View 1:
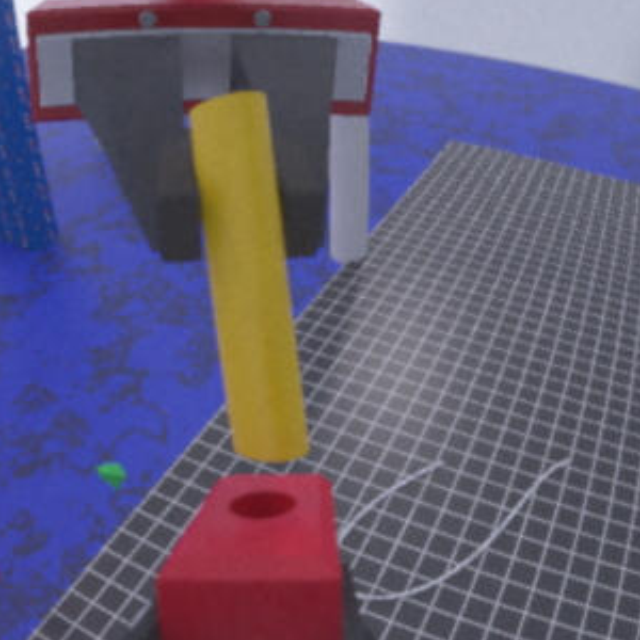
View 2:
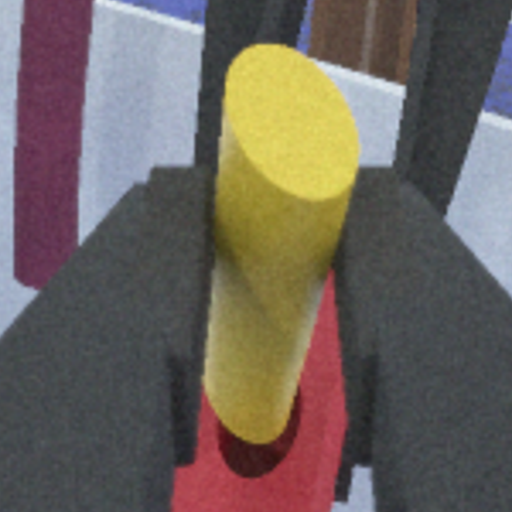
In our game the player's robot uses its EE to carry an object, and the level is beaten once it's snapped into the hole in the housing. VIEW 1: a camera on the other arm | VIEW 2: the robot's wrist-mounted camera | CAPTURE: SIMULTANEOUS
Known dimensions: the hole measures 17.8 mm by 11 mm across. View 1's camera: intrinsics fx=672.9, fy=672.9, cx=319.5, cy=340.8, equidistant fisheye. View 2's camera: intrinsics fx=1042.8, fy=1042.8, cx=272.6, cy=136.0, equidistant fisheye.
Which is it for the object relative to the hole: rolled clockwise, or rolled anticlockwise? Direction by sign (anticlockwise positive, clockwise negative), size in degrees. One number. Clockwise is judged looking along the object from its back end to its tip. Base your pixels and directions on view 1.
+31
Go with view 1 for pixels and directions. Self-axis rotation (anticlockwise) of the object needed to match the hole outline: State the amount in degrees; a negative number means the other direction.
-31
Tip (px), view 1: (270, 447)
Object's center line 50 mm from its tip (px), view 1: (229, 128)
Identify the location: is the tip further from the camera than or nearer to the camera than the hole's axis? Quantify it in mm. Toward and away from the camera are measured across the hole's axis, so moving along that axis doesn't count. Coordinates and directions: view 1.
Nearer, 1 mm
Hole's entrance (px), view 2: (259, 415)
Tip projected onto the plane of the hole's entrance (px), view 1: (272, 505)
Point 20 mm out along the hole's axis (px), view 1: (258, 381)
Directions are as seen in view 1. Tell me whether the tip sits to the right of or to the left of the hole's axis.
Right
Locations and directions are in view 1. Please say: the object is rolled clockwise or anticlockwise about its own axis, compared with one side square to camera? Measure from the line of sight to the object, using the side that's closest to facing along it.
Anticlockwise
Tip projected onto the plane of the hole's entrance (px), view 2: (249, 405)
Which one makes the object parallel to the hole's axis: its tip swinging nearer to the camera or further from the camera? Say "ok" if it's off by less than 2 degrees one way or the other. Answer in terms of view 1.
Nearer
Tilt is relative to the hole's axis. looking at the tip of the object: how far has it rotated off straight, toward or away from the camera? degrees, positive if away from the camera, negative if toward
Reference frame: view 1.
+6°
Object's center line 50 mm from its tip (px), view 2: (287, 143)
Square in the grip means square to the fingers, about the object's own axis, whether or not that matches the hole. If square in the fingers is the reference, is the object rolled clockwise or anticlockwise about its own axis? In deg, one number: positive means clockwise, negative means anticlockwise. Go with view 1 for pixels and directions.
-19
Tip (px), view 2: (245, 383)
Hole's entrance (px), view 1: (262, 503)
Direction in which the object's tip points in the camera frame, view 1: [0.12, 0.98, 0.14]
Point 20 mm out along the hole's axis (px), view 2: (252, 366)
